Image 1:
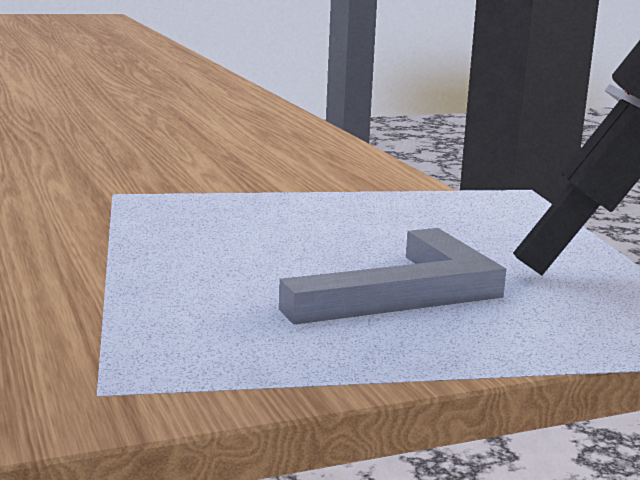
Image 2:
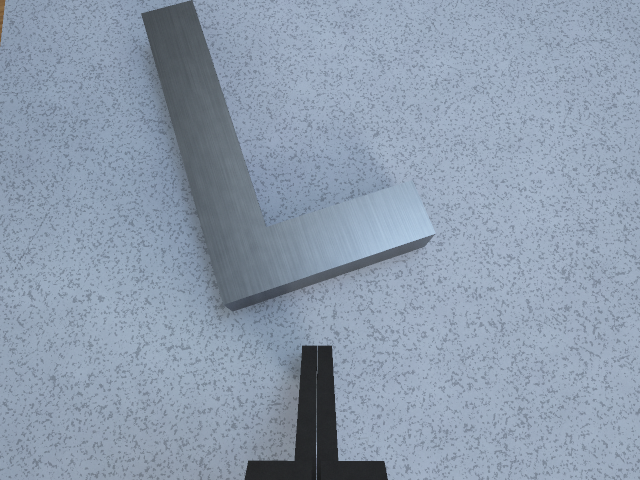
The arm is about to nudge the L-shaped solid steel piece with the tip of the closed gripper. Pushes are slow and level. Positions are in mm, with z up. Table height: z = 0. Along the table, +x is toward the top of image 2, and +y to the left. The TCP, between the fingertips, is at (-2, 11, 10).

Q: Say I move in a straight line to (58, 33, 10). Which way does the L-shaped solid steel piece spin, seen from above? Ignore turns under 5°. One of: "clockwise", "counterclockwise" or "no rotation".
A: no rotation

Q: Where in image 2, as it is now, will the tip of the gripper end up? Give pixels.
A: (267, 222)

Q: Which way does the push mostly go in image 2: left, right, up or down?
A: up

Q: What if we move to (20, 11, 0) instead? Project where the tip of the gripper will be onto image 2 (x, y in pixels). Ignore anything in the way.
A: (317, 315)

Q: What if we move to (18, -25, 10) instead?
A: (408, 318)

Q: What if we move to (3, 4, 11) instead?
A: (335, 356)
